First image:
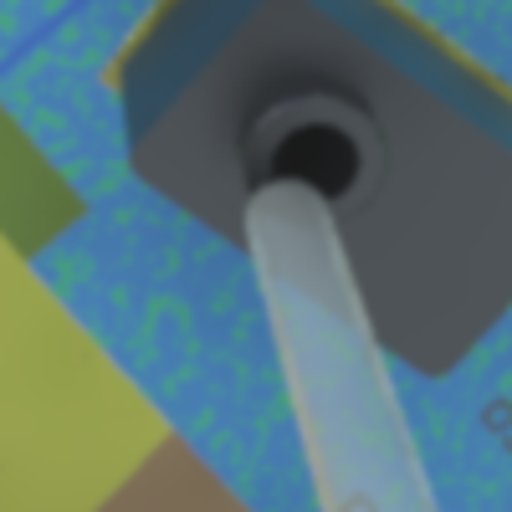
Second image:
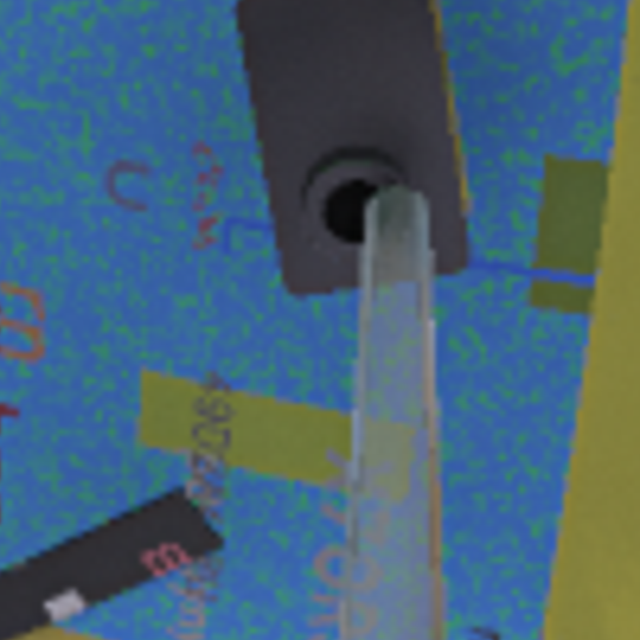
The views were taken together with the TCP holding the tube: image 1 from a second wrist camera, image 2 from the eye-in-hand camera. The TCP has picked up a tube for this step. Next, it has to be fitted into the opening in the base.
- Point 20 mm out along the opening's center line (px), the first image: (335, 227)
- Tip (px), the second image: (396, 215)
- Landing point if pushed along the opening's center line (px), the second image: (396, 205)
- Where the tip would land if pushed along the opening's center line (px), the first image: (282, 202)
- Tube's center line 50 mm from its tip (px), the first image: (344, 400)
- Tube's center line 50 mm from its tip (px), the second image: (396, 336)
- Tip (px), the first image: (286, 218)
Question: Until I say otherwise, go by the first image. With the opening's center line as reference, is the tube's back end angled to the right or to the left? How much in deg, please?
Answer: Right, 1 degree
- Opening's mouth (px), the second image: (356, 212)
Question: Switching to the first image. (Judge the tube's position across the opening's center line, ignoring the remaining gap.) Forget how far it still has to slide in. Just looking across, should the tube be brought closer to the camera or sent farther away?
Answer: closer
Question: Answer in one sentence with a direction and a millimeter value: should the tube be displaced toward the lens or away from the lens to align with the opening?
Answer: It should be displaced 4.1 mm toward the lens.
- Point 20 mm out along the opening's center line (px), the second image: (355, 254)
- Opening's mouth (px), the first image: (315, 163)
